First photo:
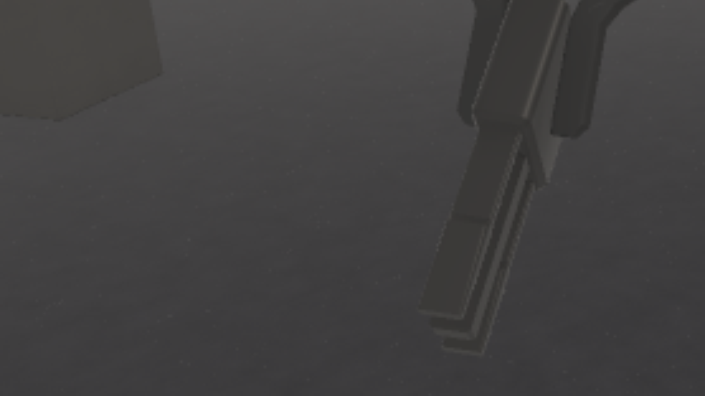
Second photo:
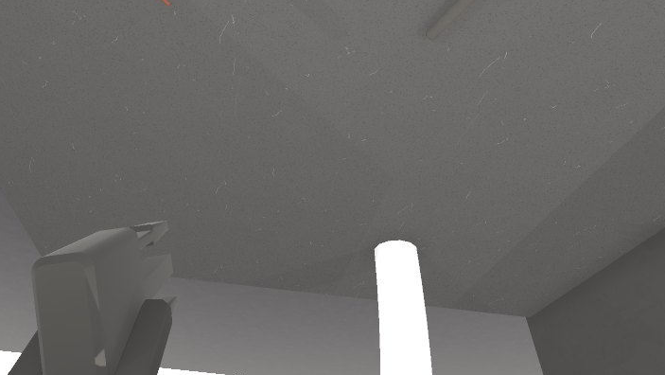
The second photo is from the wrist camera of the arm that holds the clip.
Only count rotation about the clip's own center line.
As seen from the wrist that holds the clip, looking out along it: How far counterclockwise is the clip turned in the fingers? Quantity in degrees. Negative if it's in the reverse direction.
7.5

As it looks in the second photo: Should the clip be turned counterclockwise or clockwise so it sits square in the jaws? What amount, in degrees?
clockwise, 7.5°

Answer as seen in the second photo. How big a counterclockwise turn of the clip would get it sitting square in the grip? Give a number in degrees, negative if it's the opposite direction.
-7.5

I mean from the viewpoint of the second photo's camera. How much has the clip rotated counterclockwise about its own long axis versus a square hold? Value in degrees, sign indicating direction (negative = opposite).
7.5
